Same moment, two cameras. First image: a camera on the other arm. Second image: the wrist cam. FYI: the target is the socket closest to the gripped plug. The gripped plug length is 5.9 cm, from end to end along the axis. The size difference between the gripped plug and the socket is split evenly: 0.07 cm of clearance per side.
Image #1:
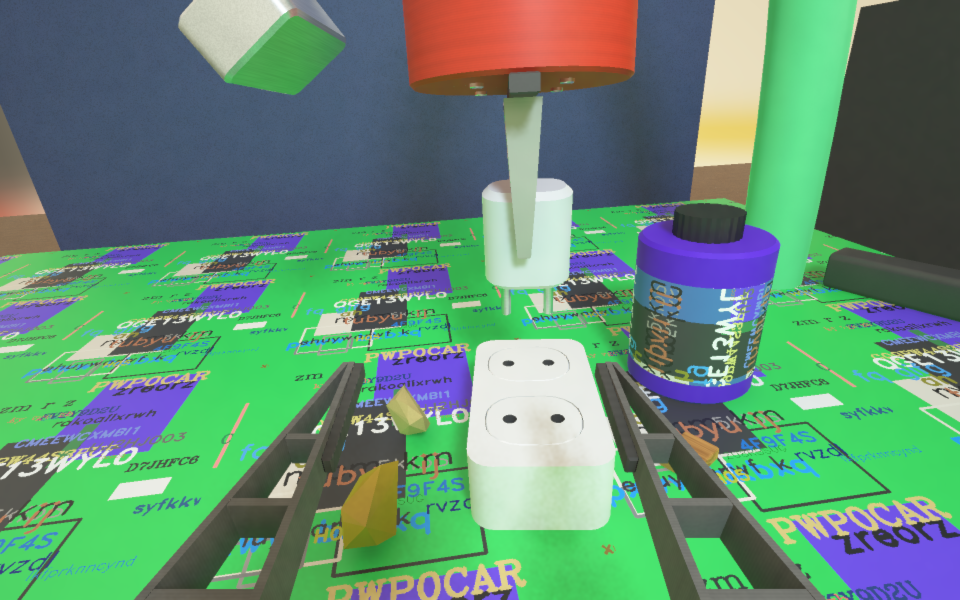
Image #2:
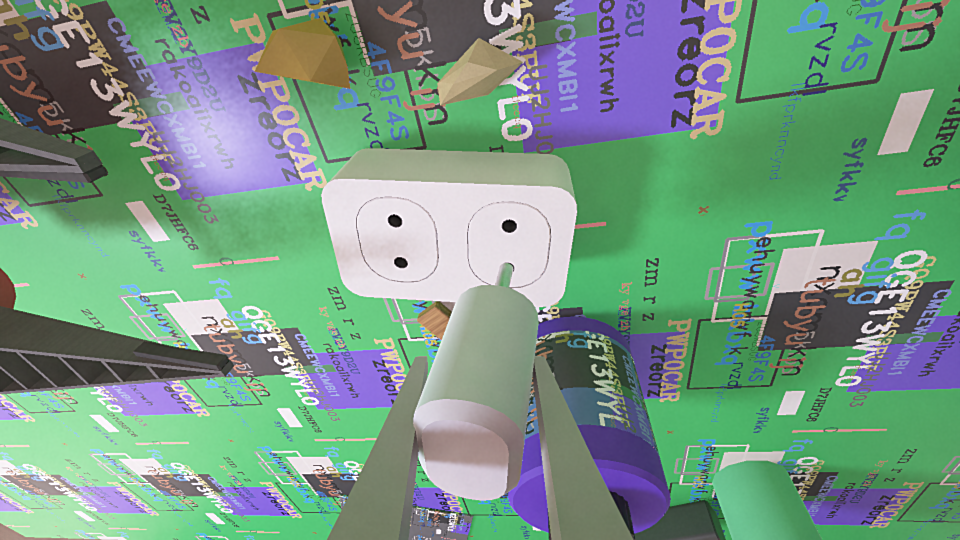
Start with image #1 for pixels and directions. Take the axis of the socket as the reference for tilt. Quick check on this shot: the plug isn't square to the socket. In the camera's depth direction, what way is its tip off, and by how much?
Away from the camera, 6°
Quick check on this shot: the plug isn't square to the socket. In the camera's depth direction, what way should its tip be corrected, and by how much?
Toward the camera, 6°
